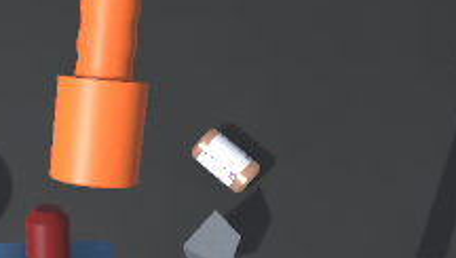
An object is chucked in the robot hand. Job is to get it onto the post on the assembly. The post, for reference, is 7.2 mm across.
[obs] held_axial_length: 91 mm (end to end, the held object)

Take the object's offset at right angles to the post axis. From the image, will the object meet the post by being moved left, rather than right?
Yes
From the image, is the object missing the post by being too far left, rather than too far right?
No
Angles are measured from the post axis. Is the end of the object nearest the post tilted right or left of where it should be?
left
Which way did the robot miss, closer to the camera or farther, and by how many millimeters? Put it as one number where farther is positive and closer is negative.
+9.8 mm
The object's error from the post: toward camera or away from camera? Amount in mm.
Away from camera, 9.8 mm.
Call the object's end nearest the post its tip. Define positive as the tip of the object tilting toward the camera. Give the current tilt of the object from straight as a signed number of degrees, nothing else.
9
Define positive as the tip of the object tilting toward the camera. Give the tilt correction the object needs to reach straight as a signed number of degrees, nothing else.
-9
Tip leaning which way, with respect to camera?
Toward the camera.
